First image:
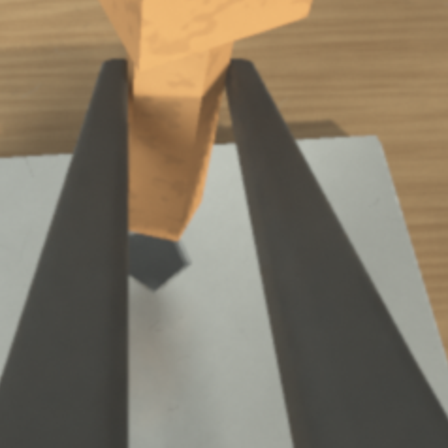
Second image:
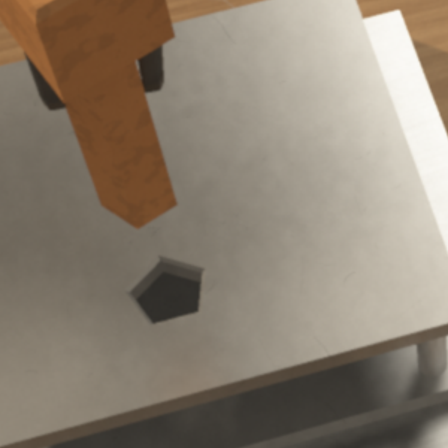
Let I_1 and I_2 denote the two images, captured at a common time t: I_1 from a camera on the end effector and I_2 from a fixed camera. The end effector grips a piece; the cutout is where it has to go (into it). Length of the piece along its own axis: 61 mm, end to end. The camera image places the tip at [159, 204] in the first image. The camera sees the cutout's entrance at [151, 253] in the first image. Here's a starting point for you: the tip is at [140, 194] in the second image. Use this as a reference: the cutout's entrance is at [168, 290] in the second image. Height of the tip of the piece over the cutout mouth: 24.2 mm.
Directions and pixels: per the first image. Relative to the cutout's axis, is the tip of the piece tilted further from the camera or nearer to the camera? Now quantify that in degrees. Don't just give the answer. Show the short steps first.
If it were straight, the piece would be seen about 23° from end-on
It's seen about 28° from end-on
Its upper end leans 28 - 23 = 5° further from the camera, so its tip points nearer to the camera
Final answer: nearer, 5°

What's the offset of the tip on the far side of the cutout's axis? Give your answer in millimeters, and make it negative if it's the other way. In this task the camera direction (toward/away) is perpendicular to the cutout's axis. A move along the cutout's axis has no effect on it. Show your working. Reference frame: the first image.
The first image: tip at [159, 204], cutout at [151, 253]
The second image: tip at [140, 194], cutout at [168, 290]
Let g be the gap along the axis, d the offset away from the first image's camera, and s the offset to the right in the first image
s ≈ 0.4 mm
In the first image it looks 6.6 mm out along the axis: 0.34 g + 0.94 d = 6.6
In the second image it looks 14.8 mm out along the axis: 0.55 g - 0.82 d + 0.17 s = 14.8
Solving: g = 24.2 mm, d = -1.7 mm
Final answer: -1.7

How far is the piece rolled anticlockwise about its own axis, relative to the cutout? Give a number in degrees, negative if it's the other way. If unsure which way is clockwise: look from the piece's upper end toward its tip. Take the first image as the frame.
19

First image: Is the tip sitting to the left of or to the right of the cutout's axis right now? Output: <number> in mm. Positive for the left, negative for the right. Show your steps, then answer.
Tip at [159, 204], cutout at [151, 253]
Gap along the axis ≈ 24.2 mm
Pushed straight in, it lands at [153, 263]
Its miss has a component of 2.3 px to the right
Scale that way ≈ 5.99 px/mm
Offset = 2.3 / 5.99 = 0.4 mm
Final answer: -0.4
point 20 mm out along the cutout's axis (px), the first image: [156, 205]
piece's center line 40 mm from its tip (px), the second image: [90, 40]
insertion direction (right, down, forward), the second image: [0.01, 0.49, 0.87]
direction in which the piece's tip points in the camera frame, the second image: [0.00, 0.41, 0.91]
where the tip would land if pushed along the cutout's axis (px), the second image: [165, 281]

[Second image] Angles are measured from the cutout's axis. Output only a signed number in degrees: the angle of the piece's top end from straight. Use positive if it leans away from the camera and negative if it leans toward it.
-5

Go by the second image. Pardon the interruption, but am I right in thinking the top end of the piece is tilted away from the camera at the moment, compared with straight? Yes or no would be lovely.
No

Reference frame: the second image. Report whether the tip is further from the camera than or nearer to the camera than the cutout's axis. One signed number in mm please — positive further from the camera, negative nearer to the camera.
1.7

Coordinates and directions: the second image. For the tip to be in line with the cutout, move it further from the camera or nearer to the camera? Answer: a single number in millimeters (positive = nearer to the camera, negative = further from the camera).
1.7
